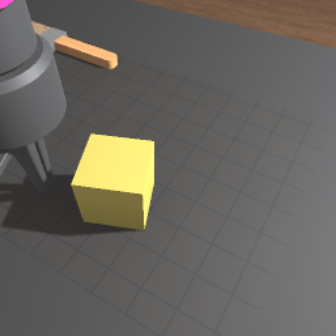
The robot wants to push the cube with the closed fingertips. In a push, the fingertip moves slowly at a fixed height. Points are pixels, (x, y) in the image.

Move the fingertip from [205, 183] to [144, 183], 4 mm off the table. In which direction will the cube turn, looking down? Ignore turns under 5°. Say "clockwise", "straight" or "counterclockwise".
counterclockwise
